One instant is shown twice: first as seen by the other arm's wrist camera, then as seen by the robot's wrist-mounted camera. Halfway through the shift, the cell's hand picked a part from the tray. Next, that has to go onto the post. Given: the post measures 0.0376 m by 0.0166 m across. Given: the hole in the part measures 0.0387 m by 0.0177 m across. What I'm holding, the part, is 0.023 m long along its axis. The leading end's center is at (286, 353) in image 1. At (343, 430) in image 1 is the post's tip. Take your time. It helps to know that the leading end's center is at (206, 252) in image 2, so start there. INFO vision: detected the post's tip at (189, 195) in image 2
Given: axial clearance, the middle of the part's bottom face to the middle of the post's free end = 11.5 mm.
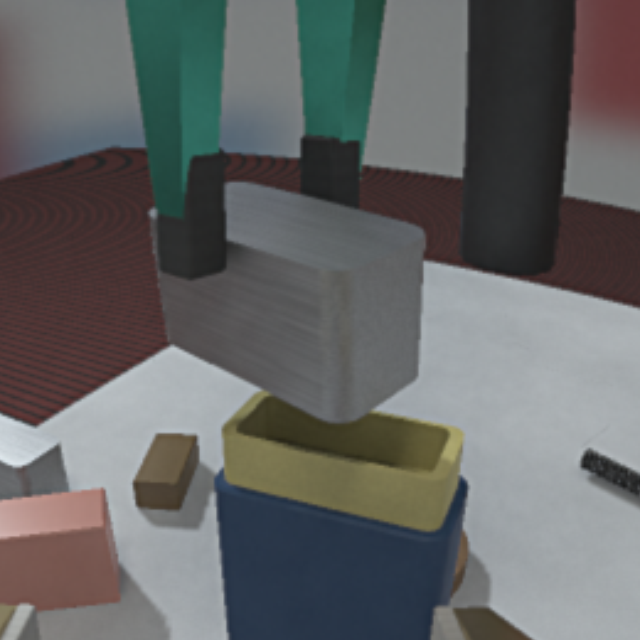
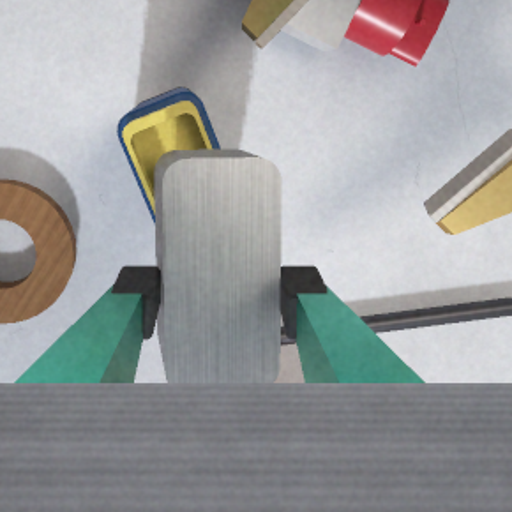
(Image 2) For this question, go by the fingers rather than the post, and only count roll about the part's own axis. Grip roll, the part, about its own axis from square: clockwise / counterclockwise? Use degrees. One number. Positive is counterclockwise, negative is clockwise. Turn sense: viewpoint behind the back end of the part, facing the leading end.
0.2

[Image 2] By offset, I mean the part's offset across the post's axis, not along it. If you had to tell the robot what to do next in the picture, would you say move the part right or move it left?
I'd say move it left.

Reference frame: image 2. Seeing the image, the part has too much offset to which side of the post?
The right

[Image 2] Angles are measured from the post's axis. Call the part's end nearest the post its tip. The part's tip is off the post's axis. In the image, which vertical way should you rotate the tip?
Up

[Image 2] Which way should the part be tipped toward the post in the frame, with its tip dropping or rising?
rising

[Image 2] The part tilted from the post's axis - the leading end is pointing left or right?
left

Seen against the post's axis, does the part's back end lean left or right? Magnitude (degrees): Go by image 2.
4.8 degrees right

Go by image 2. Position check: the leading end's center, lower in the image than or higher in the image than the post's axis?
lower

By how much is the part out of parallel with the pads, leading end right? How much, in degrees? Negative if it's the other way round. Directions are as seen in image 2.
-8.3

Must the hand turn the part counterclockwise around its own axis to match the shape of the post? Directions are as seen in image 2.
yes

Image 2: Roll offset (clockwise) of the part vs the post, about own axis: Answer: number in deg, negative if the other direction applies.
21.4
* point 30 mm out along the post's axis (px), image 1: (347, 251)
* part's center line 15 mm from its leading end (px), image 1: (280, 267)
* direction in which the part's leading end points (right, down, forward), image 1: [0.07, 0.79, 0.61]
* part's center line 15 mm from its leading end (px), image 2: (216, 268)
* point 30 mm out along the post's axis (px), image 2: (192, 222)
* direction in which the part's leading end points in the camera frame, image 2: [-0.14, -0.16, 0.98]
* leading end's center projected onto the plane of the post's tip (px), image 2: (203, 239)
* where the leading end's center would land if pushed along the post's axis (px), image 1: (287, 416)

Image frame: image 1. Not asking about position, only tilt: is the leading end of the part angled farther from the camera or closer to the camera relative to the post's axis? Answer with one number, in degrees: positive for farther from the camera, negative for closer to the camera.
4.8

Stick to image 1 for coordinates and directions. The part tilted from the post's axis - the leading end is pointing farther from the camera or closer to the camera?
farther

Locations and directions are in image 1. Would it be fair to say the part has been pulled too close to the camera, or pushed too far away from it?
pushed

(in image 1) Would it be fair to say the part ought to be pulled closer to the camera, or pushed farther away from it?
pulled

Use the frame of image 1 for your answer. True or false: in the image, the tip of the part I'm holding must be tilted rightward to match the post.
False
